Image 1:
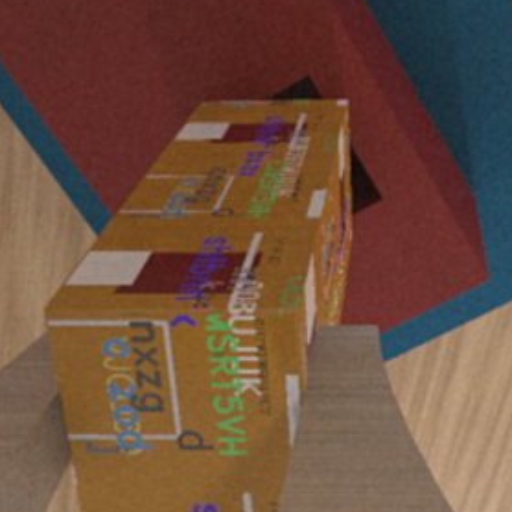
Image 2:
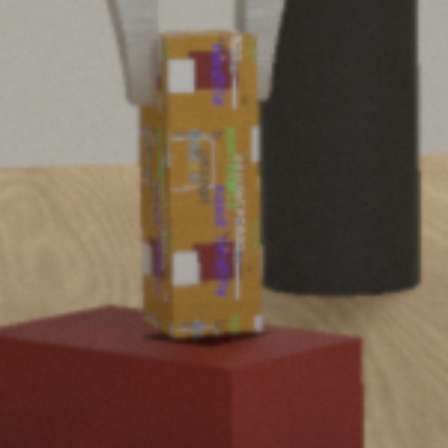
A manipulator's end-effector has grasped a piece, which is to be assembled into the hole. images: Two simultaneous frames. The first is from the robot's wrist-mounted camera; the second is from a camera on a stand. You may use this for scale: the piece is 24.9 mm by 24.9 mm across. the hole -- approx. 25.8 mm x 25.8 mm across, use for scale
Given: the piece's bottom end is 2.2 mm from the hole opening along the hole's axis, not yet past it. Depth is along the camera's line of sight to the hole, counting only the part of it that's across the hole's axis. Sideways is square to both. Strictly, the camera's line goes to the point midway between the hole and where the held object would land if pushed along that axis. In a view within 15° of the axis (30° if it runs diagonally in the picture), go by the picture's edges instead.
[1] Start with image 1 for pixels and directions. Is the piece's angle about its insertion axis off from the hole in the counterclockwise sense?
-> No.
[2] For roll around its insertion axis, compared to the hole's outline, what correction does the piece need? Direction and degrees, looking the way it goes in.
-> Counterclockwise 29°
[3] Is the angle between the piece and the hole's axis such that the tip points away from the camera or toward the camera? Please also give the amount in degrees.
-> 0°
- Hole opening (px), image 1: (285, 172)
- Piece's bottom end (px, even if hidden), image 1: (279, 169)
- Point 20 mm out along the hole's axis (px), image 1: (270, 213)
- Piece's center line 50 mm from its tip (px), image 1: (231, 294)
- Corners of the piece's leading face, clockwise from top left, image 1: (205, 103), (345, 101), (349, 232), (217, 233)
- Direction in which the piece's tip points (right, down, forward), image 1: [0.04, -0.42, 0.91]
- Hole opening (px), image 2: (206, 335)
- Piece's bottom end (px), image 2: (201, 327)
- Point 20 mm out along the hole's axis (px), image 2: (204, 262)
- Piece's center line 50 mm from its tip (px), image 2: (198, 143)
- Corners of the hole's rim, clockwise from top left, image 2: (138, 337), (201, 324), (273, 333), (210, 347)
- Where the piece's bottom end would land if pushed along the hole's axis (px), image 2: (202, 334)
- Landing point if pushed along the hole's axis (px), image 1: (280, 165)
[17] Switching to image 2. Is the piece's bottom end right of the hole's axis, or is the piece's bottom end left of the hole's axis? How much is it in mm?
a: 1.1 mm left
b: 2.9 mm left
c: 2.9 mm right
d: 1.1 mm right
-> a
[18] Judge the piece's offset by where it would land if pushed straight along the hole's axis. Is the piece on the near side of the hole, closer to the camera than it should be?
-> No
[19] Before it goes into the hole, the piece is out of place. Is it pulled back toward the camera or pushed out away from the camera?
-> Pushed out
